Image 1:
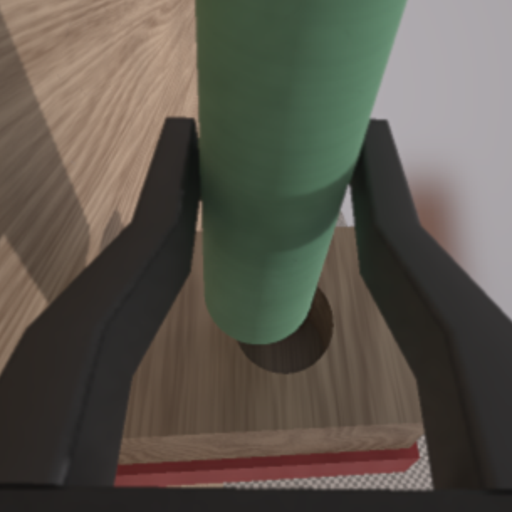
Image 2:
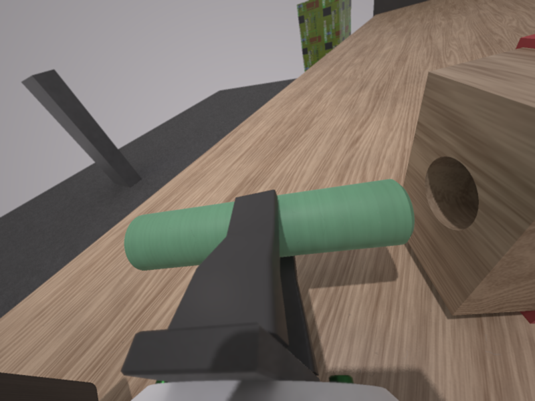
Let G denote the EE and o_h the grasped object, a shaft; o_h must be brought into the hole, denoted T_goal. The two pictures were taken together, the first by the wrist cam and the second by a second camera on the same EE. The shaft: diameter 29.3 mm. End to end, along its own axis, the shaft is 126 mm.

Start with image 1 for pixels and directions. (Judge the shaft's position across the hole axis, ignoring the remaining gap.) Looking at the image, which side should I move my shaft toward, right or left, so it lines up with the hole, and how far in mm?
Right, 7.9 mm
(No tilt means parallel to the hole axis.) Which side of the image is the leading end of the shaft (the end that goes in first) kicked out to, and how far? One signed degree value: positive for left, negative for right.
3°
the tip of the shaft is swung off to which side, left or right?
left
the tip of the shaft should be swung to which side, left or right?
right
